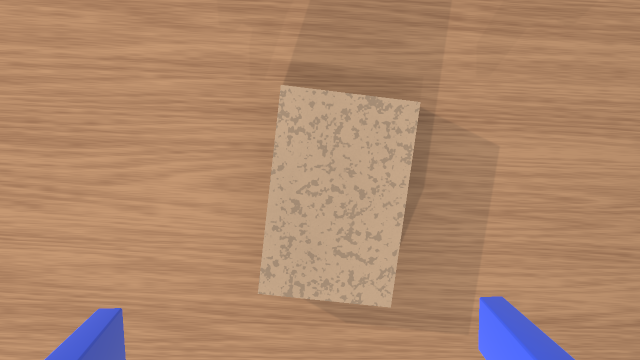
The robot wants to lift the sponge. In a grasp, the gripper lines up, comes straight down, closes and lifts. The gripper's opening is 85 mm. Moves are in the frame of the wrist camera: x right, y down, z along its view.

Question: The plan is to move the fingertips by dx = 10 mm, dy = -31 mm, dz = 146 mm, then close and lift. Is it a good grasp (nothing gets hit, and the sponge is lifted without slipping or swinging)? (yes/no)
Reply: yes

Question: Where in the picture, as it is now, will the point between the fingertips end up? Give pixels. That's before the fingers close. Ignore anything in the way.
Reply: [332, 190]
